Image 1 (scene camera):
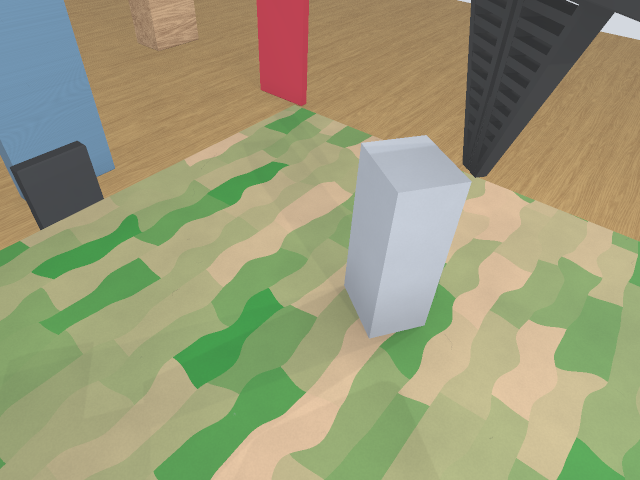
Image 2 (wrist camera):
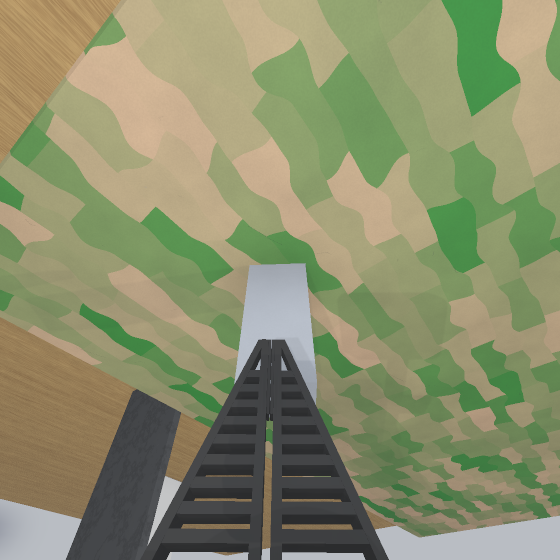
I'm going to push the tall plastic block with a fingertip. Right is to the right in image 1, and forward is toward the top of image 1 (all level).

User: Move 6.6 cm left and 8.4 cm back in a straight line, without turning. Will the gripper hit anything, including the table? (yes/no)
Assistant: yes
